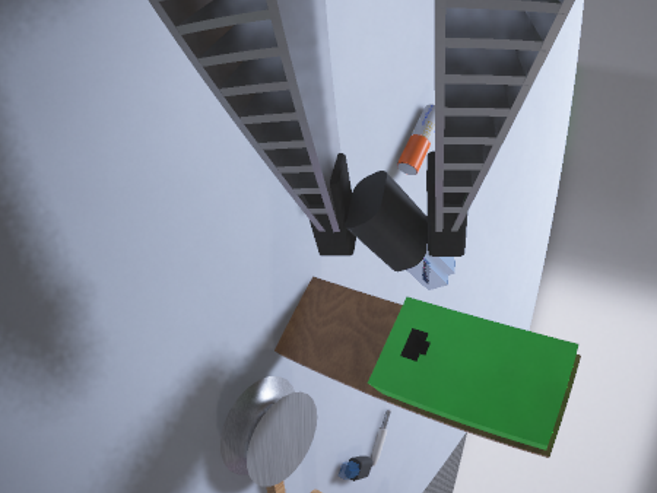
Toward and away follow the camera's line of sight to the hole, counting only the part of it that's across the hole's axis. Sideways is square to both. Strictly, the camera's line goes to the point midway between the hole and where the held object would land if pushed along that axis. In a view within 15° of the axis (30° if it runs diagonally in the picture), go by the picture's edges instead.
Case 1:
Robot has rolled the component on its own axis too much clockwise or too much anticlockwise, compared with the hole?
anticlockwise
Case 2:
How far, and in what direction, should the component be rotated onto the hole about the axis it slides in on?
22 degrees clockwise
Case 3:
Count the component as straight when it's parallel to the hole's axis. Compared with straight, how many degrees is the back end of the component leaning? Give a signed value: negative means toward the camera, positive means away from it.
+17°
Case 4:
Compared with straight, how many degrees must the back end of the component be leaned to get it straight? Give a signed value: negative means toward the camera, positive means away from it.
-17°
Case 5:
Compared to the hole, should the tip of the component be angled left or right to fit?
Left.
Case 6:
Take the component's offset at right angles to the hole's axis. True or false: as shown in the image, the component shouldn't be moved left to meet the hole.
False
